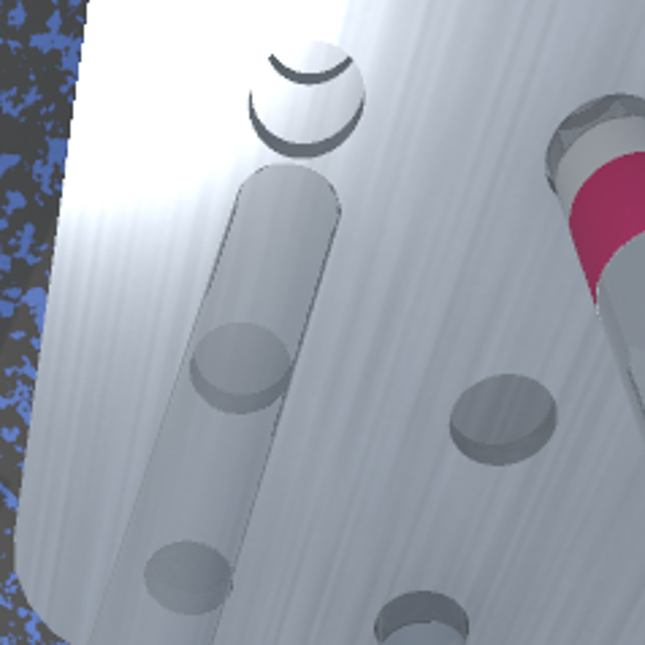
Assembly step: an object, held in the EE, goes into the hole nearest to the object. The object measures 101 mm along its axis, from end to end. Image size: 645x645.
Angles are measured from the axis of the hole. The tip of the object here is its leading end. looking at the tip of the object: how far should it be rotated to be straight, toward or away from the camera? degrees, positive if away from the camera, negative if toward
+30°
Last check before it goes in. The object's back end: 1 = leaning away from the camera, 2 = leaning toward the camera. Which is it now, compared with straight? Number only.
1
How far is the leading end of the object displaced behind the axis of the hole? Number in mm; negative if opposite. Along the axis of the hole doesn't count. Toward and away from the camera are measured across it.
7
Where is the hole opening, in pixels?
(305, 100)
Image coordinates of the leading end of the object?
(291, 198)
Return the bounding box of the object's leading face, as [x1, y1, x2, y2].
[244, 163, 337, 230]
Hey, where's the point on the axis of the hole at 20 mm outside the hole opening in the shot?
(298, 172)
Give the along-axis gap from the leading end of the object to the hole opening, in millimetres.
5
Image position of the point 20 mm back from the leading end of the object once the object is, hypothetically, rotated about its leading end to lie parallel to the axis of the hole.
(281, 283)
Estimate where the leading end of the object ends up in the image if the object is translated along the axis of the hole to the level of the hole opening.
(293, 180)
